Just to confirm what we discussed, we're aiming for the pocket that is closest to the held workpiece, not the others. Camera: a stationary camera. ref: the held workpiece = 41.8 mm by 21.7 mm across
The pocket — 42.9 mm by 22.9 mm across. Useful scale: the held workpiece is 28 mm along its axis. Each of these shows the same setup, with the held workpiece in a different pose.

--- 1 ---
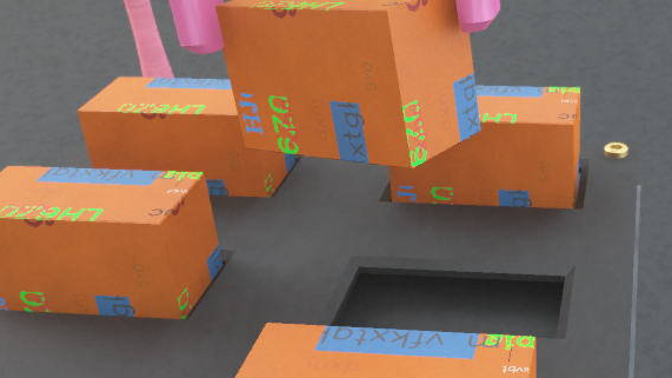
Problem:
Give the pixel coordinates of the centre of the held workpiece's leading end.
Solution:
(361, 140)
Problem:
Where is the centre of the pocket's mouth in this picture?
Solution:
(451, 294)
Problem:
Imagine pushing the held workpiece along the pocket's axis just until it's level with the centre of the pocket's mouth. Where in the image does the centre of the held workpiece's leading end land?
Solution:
(374, 255)
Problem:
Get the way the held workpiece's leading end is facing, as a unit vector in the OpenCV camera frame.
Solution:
[0.11, 0.88, 0.46]

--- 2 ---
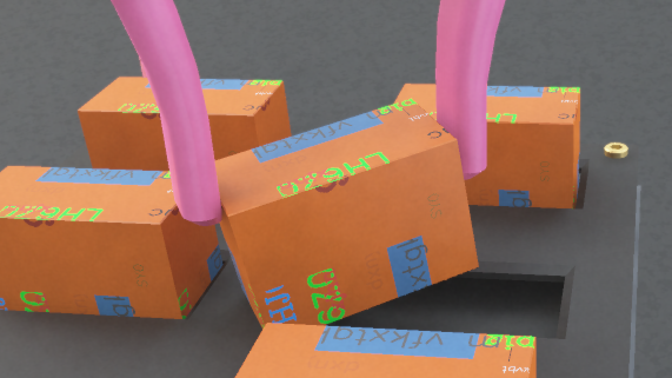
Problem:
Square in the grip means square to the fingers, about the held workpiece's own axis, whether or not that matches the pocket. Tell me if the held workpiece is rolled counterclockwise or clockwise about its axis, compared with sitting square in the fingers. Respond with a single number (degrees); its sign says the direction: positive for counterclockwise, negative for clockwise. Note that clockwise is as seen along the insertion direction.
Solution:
0.3
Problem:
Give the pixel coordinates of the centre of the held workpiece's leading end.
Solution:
(359, 278)
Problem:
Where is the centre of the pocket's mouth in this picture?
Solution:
(451, 294)
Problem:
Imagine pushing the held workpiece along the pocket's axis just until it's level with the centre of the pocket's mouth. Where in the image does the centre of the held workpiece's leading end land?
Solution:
(361, 292)
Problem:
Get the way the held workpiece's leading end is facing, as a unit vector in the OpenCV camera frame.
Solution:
[0.12, 0.79, 0.59]
